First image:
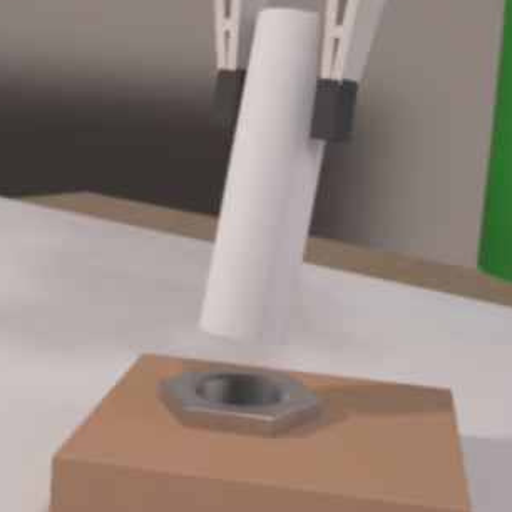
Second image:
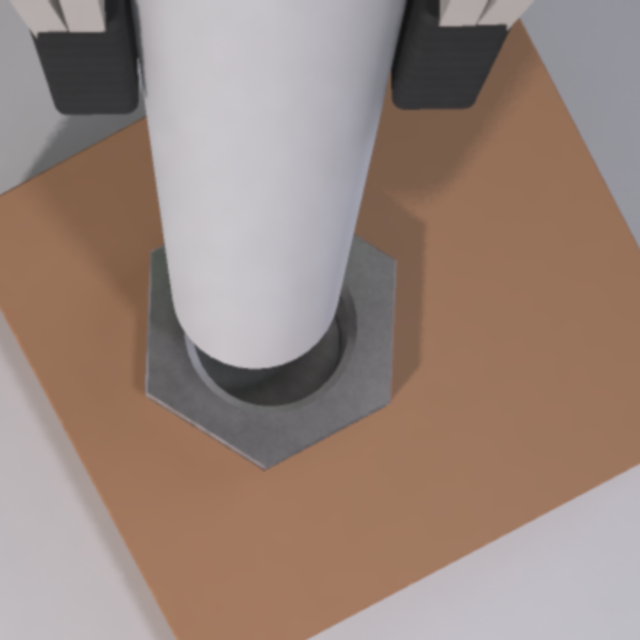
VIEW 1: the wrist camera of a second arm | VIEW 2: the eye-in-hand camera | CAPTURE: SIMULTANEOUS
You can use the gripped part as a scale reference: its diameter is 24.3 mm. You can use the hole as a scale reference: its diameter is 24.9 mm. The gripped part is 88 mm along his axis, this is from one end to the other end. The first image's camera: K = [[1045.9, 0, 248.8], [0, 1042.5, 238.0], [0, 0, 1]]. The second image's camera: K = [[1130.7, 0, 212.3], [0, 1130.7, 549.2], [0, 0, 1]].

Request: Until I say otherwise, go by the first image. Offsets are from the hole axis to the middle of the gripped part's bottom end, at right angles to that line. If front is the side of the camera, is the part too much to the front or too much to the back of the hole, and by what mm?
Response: Too much to the back, 4.2 mm.
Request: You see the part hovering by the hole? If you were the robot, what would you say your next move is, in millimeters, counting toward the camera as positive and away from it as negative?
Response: +4.2 mm
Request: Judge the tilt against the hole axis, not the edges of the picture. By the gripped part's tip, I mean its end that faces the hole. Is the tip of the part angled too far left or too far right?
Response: Too far left
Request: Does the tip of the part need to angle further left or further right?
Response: Further right
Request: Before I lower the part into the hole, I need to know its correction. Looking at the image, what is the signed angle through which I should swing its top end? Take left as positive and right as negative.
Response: 6.1°
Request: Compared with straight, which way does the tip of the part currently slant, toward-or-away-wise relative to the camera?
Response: Toward the camera
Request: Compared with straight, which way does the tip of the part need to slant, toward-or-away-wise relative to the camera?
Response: Away from the camera
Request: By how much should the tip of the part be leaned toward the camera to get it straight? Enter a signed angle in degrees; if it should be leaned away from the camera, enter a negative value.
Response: -10.0°
